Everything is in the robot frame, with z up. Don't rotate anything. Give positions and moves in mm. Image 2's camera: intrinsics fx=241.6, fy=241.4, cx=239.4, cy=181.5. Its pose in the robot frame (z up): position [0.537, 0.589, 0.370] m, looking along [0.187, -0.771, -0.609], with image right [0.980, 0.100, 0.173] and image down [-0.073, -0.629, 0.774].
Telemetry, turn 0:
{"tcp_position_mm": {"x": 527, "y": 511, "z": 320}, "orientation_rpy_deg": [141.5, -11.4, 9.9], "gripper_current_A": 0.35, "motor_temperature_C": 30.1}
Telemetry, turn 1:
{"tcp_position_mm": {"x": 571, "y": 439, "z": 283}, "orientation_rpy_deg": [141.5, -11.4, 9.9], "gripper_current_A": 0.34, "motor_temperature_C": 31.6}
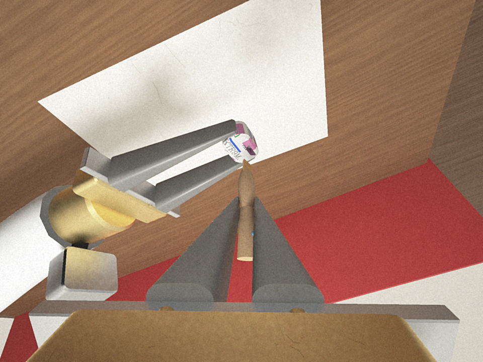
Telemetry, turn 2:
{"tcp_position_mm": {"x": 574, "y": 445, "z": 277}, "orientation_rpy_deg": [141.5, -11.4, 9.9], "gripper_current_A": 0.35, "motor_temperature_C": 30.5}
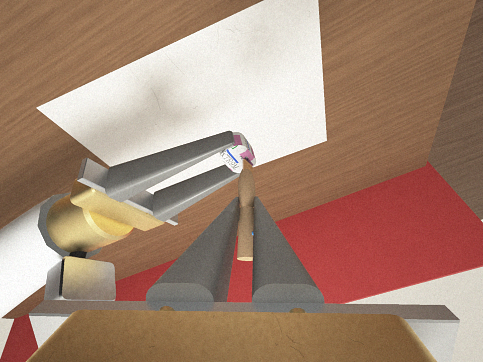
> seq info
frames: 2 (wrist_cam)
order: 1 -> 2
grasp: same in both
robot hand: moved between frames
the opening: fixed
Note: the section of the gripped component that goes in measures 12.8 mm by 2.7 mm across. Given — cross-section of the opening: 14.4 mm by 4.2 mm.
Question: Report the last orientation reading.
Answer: [141.5, -11.4, 9.9]

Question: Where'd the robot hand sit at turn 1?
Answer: {"x": 571, "y": 439, "z": 283}

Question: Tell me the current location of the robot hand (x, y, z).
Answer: {"x": 574, "y": 445, "z": 277}
